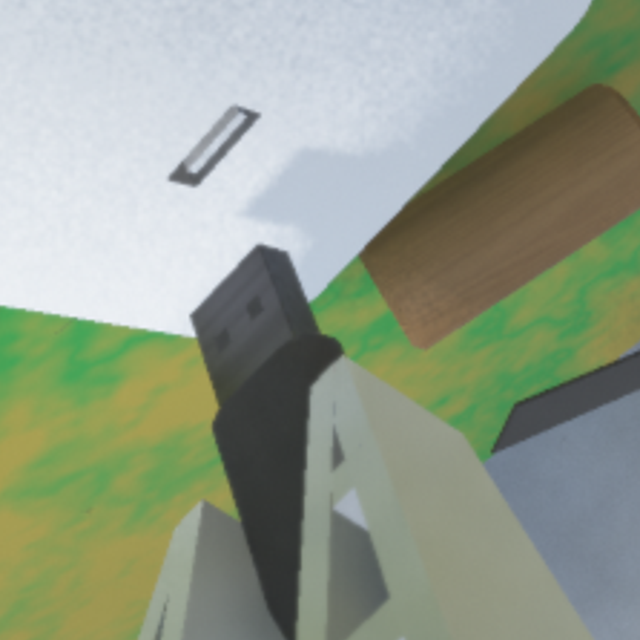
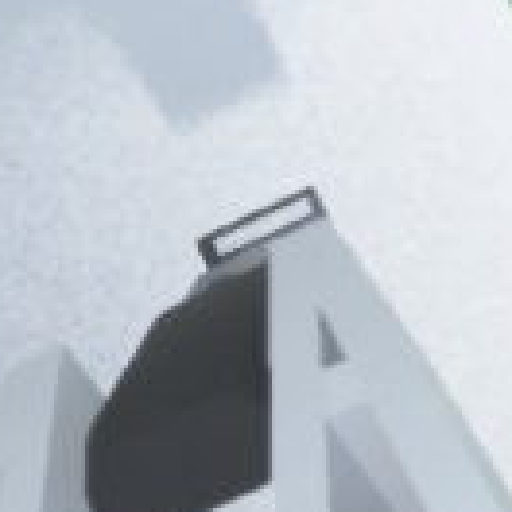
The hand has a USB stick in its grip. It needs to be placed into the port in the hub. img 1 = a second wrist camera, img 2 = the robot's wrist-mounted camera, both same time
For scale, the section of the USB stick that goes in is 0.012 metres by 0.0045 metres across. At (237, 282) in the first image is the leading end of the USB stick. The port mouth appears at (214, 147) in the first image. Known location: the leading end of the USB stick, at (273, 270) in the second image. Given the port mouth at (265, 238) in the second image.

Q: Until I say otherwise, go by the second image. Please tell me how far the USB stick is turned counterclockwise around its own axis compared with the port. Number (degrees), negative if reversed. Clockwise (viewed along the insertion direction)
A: 1

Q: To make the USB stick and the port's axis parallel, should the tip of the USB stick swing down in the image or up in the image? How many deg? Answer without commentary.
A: 3 deg down

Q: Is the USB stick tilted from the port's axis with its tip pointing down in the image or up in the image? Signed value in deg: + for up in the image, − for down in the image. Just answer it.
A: 3

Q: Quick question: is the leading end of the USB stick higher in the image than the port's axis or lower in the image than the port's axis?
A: higher

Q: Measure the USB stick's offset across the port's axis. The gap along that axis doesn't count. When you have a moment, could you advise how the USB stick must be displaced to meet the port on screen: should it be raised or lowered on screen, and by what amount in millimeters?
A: Lowered, 1.7 mm

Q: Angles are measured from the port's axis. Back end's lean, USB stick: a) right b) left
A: a

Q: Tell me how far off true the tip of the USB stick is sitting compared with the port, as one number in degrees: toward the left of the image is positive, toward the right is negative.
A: 3°

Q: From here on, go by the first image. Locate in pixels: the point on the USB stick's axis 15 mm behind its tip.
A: (284, 410)

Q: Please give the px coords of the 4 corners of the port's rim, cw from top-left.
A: (232, 104), (262, 114), (196, 188), (165, 180)

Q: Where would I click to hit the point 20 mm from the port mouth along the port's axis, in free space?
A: (282, 292)

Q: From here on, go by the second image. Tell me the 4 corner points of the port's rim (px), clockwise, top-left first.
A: (193, 240), (313, 183), (339, 237), (217, 293)

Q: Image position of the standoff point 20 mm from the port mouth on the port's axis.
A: (211, 306)

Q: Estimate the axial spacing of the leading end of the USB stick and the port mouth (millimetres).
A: 15.2

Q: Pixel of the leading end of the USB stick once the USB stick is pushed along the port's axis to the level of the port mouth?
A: (309, 221)

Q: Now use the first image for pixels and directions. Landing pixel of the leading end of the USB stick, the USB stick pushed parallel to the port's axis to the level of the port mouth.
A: (189, 172)
